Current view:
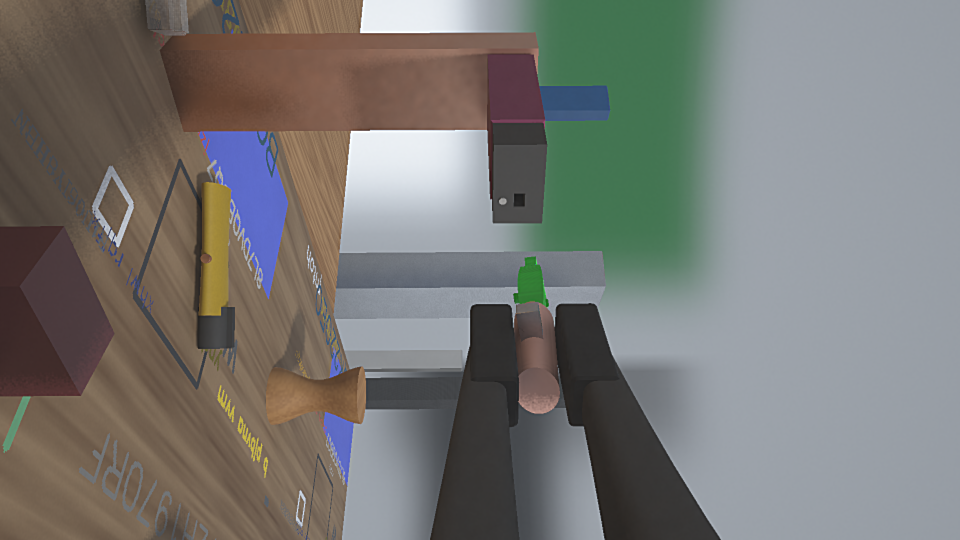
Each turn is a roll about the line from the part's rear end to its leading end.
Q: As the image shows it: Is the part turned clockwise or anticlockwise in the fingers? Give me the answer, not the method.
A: anticlockwise
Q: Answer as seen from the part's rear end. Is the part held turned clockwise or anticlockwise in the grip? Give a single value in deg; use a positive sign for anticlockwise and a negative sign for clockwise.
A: 10
